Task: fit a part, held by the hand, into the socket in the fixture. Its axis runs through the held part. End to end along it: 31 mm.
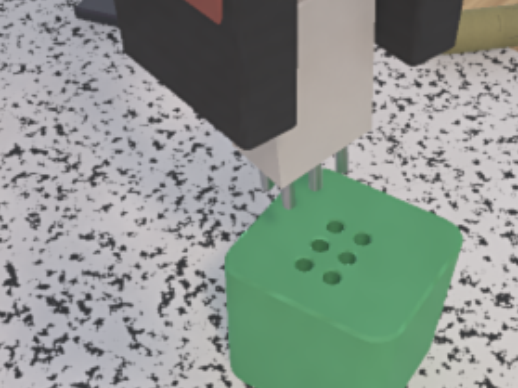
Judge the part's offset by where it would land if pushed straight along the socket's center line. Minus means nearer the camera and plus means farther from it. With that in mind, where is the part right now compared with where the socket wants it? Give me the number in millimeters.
+2.4 mm
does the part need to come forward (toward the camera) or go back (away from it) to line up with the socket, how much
forward, 2.4 mm
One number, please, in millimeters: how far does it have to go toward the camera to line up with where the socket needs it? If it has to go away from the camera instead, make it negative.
+2.4 mm
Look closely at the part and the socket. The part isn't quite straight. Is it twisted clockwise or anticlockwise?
clockwise
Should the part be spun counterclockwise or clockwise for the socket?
Counterclockwise
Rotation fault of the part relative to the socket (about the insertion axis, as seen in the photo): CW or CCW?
CW
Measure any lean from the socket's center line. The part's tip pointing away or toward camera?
away
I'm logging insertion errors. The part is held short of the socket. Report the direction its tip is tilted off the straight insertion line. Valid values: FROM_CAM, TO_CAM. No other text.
FROM_CAM
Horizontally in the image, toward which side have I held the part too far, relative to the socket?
The left.
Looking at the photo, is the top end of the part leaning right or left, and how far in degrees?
Left, 6°
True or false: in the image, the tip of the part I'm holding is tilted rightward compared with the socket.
True
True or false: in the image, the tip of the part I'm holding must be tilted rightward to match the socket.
False
